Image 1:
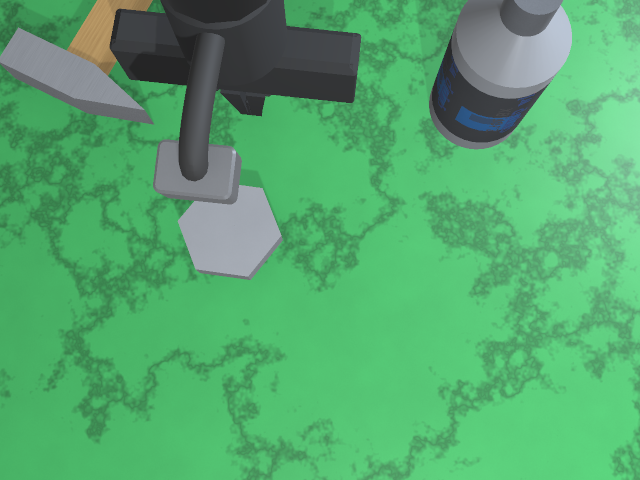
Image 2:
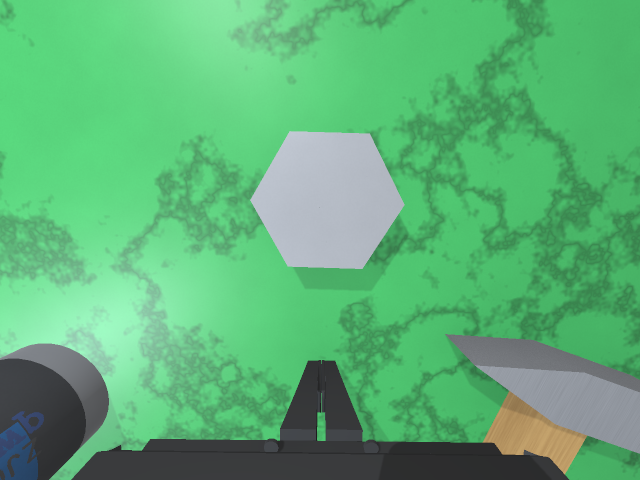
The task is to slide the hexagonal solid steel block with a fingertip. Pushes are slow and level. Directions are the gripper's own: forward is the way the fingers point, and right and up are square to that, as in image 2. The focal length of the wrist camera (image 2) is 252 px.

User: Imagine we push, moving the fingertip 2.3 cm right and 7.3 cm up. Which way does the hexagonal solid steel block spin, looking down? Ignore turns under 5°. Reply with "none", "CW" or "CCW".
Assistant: CCW

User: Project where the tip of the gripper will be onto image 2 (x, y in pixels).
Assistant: [365, 240]

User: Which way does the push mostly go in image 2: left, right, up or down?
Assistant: up
